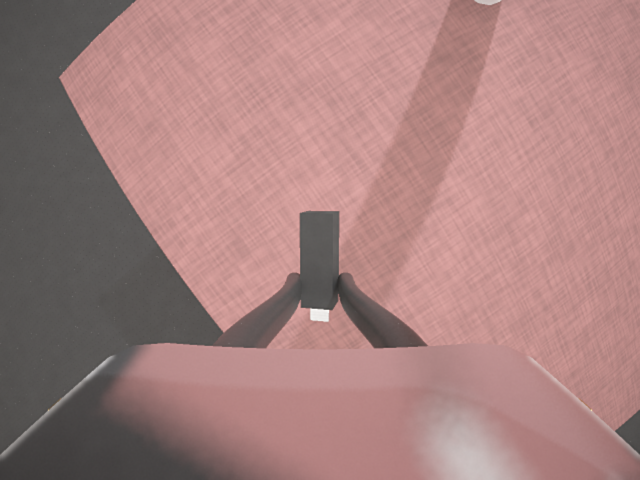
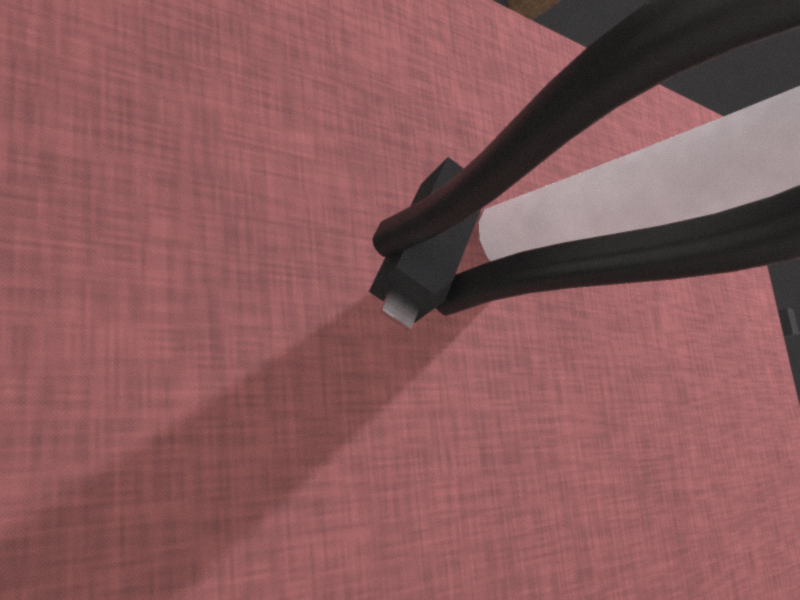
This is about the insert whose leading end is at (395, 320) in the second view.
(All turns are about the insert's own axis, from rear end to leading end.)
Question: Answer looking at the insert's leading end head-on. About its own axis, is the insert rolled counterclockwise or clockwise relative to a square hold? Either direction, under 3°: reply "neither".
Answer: counterclockwise
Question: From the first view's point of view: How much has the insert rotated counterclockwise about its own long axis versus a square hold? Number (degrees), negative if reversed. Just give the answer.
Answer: -14
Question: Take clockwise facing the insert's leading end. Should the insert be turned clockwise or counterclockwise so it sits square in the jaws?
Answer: clockwise
